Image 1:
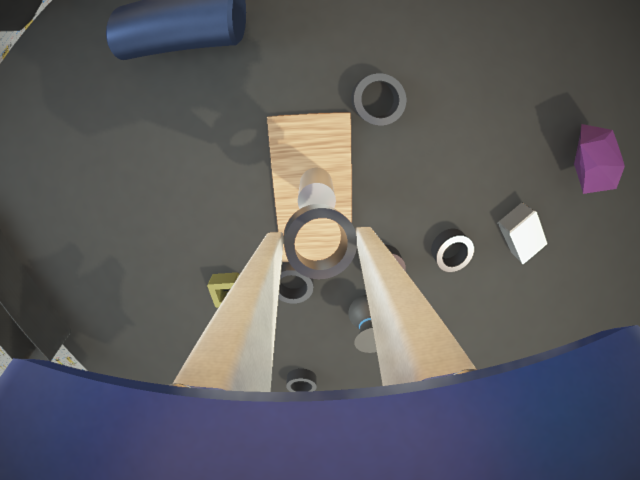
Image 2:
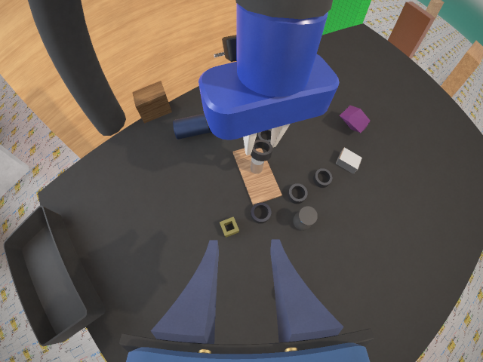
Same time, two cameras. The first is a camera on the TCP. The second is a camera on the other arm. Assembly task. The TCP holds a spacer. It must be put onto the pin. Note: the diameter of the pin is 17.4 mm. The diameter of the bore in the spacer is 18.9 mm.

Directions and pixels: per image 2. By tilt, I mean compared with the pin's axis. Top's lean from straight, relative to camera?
16° away from the camera.

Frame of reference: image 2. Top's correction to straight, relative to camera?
16° toward the camera.

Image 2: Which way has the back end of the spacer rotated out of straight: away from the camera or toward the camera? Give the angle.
Away from the camera, 16°

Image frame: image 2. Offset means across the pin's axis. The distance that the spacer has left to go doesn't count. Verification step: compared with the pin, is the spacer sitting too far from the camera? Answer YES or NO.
NO

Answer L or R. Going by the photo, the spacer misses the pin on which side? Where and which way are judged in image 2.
R
